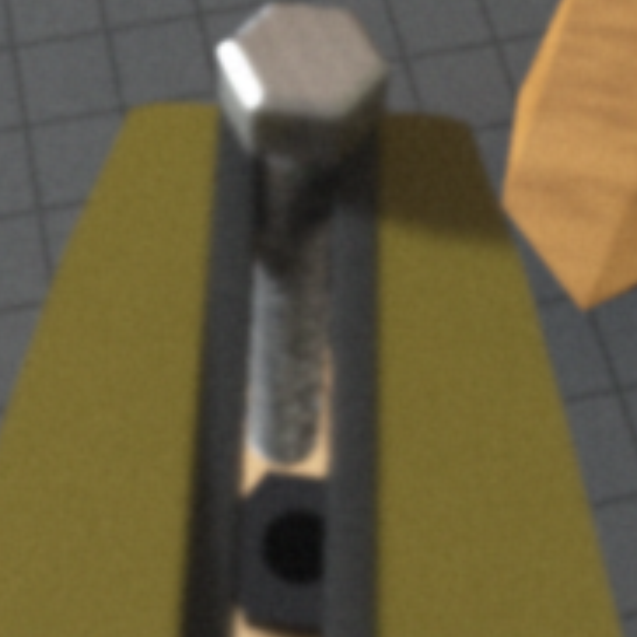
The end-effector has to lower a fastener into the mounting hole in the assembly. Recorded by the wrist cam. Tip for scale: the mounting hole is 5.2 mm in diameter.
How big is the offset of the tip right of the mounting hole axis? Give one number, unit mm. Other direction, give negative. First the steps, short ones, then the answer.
Tip at (284, 437), mounting hole at (299, 546)
Gap along the axis ≈ 5.4 mm
Pushed straight in, it lands at (283, 466)
Its miss has a component of 20.0 px left
Scale that way ≈ 14.6 px/mm
Offset = 20.0 / 14.6 = 1.4 mm
=> -1.4
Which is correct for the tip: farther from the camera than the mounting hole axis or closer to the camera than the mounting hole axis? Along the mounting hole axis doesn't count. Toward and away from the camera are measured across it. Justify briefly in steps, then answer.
Tip at (284, 437), mounting hole at (299, 546)
Gap along the axis ≈ 5.4 mm
Pushed straight in, it lands at (283, 466)
Its miss has a component of 79.4 px farther from the camera
Scale that way ≈ 14.27 px/mm
Offset = 79.4 / 14.27 = 5.6 mm
=> farther
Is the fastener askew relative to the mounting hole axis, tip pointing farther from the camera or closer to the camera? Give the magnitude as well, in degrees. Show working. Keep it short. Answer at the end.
If it were straight, the fastener would be seen about 22° from end-on
It's seen about 32° from end-on
Its back end leans 32 - 22 = 10° farther from the camera, so its tip points closer to the camera
=> closer, 10 deg
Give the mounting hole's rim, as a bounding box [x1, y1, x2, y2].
[261, 509, 337, 585]
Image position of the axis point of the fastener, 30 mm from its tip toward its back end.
(300, 139)
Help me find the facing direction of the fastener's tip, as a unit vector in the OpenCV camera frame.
[-0.02, 0.71, 0.70]
